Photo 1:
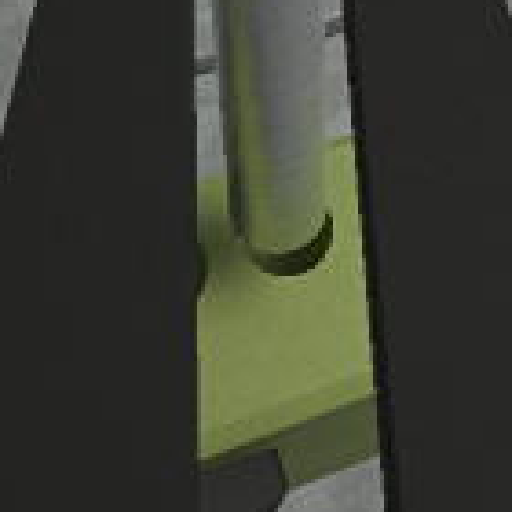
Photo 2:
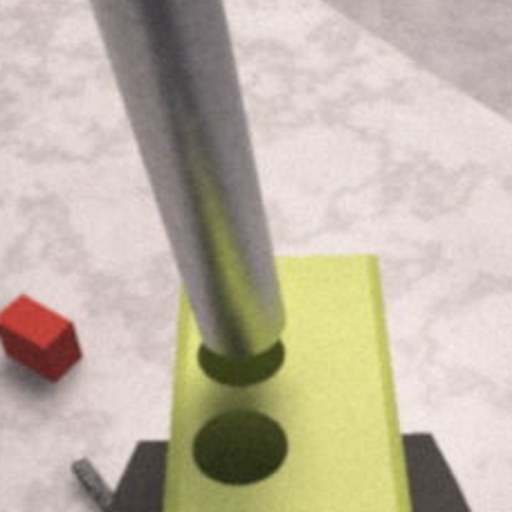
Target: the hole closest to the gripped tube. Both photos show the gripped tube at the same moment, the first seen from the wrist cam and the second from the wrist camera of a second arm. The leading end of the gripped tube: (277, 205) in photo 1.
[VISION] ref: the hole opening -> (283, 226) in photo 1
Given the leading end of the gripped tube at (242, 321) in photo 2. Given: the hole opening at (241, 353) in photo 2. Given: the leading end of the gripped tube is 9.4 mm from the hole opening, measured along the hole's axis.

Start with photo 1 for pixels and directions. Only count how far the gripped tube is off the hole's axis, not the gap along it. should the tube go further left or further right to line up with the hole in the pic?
further right

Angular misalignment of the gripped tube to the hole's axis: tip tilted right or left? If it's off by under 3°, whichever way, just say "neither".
Right

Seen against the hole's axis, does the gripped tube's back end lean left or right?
Left

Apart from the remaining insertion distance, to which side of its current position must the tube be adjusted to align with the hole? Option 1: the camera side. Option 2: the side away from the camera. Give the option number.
2

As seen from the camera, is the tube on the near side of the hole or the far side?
near
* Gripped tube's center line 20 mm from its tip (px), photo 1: (274, 123)
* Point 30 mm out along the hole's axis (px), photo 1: (316, 120)
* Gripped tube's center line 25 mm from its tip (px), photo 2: (209, 197)
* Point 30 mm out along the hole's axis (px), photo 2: (229, 195)
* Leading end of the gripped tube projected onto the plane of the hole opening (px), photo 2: (245, 365)
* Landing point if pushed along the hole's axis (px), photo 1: (269, 236)
